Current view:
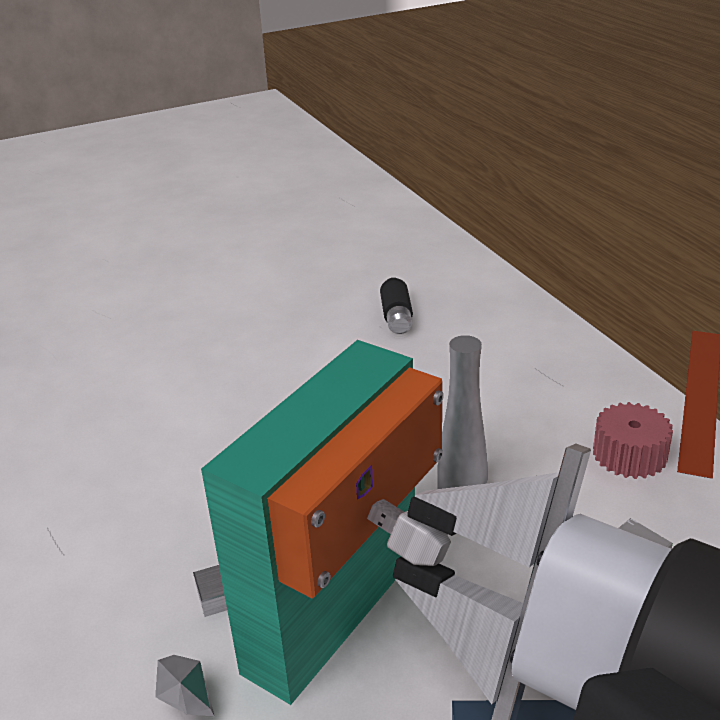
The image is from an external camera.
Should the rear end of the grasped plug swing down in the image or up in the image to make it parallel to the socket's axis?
Up

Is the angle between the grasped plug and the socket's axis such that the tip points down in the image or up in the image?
Up

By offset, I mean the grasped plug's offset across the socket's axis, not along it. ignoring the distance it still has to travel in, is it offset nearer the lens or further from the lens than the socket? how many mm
further from the lens, 7.9 mm

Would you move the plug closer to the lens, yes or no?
Yes
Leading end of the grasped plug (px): [374, 509]
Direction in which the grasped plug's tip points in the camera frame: [-0.78, -0.44, 0.45]
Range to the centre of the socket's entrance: 33.3 cm

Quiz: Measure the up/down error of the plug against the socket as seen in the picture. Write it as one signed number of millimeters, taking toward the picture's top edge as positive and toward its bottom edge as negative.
-7.3 mm

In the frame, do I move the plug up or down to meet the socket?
up
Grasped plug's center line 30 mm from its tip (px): [441, 553]
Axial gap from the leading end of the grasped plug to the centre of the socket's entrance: 0.0039 m
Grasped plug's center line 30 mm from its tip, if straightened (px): [445, 541]

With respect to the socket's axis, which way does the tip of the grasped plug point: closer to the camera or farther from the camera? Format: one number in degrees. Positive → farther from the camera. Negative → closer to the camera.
-4

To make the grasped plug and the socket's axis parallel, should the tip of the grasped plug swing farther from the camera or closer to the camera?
Farther

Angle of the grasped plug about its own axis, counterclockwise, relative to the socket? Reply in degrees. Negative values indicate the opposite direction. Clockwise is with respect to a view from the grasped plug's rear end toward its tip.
-27

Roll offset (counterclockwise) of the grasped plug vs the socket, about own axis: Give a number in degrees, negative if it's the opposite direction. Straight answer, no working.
-27
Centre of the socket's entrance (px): [364, 483]
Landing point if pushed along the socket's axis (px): [365, 505]
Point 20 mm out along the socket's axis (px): [411, 503]
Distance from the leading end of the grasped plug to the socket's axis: 0.0107 m
